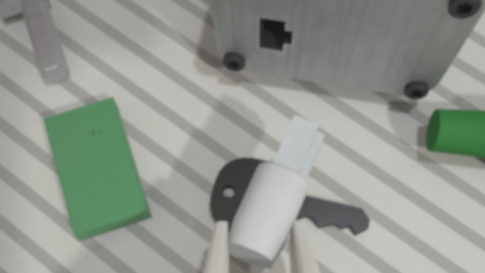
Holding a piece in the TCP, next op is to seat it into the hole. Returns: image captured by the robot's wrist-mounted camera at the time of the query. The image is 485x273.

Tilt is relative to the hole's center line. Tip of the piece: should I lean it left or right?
Left.
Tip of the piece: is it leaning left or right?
Right.
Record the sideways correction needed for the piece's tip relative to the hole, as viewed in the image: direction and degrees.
Left, 12°
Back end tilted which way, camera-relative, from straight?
Toward the camera.
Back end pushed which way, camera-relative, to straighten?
Away from the camera.
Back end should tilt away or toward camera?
away
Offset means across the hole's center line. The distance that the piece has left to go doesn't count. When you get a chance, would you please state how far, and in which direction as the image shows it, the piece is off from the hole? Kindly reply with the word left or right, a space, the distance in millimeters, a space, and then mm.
right 13.3 mm
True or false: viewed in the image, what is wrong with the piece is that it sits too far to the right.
True
